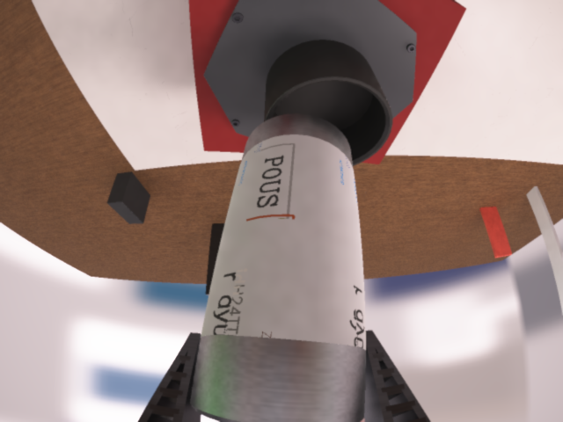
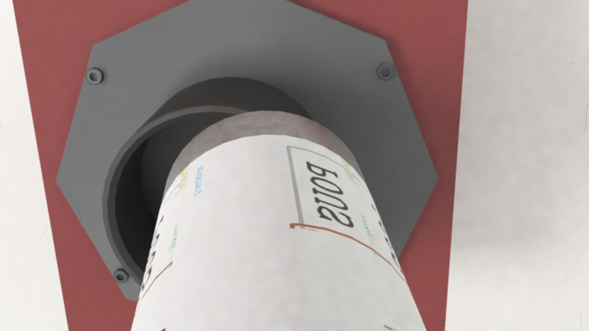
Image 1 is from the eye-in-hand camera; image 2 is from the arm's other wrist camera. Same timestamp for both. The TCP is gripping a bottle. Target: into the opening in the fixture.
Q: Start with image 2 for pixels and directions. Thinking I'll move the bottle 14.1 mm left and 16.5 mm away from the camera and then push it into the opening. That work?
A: No. Tilt the bottle's back end 8.2° left and 3.9° toward the camera, pivoting on its leading end. Then make that move, and guide it straight in.

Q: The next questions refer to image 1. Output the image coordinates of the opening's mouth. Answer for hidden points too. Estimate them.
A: [329, 132]

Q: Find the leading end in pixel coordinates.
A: [297, 156]

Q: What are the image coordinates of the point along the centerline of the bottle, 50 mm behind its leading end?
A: [293, 225]

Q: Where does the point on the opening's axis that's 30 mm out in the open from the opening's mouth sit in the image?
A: [336, 170]

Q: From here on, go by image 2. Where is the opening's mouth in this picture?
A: [216, 218]

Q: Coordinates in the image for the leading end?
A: [265, 201]

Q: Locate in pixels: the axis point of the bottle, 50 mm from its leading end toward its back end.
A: [273, 299]

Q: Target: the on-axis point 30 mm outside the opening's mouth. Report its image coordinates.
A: [201, 260]

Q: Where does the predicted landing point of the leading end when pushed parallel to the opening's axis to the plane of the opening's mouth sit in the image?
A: [268, 188]

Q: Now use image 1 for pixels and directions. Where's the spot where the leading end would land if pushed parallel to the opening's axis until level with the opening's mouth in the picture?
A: [296, 141]

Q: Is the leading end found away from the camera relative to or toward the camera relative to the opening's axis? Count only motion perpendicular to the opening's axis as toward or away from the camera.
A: away

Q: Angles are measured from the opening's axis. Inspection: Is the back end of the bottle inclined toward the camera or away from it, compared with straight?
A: The back end is inclined 7.9° toward the camera.
